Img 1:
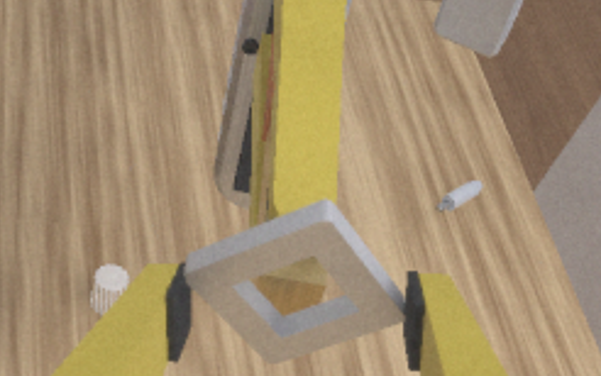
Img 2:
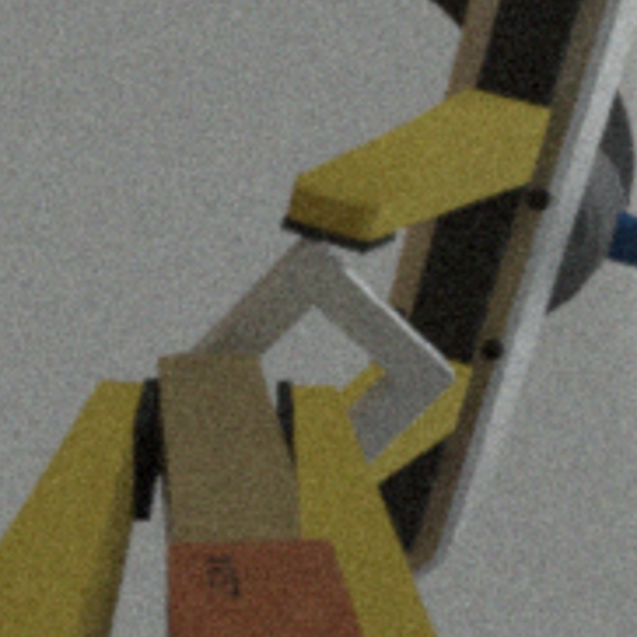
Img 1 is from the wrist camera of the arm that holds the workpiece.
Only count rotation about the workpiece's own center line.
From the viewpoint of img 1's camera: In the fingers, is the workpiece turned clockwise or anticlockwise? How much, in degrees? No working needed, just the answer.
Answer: 31 deg anticlockwise
